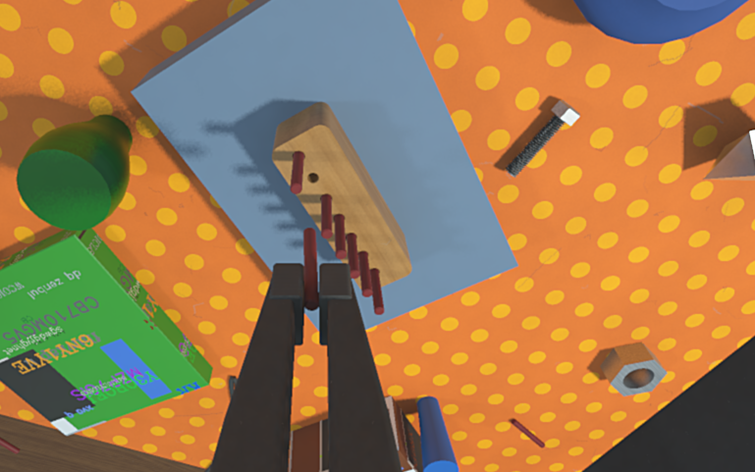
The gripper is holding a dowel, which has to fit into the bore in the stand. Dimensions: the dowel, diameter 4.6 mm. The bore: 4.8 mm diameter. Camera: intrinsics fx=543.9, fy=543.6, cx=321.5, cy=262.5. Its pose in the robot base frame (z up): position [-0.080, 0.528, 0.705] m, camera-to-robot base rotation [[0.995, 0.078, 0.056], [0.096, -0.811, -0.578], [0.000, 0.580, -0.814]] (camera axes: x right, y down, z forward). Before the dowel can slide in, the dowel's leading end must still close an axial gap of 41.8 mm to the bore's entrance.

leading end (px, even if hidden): (309, 232)
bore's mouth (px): (312, 178)
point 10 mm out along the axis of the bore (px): (312, 189)
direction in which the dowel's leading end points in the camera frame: [-0.04, -0.57, 0.82]
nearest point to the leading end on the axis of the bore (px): (311, 230)
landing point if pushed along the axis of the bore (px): (311, 179)
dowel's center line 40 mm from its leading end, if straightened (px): (307, 301)

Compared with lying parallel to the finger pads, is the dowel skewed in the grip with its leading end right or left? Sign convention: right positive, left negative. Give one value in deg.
-2

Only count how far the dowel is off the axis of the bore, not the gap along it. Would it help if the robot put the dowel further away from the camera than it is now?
No

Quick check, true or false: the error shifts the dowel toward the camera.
False

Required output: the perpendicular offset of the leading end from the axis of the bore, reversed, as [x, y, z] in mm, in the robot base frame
[0.6, 0.9, 0.0]

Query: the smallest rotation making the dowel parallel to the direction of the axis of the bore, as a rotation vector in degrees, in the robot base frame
[1, -2, 0]

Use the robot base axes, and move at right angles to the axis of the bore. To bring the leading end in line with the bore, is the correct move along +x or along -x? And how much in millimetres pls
+x, 0.6 mm

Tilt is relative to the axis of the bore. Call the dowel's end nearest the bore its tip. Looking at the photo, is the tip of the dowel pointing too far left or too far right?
It's pointing too far left.
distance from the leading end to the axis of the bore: 1.0 mm
